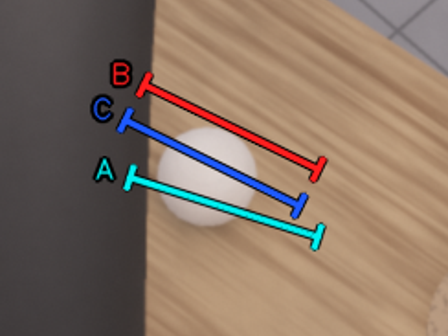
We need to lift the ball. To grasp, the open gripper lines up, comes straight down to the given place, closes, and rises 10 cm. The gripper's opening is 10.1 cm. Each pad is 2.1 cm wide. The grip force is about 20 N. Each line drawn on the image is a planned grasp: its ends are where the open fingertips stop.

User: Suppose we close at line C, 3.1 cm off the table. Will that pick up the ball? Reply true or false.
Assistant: true
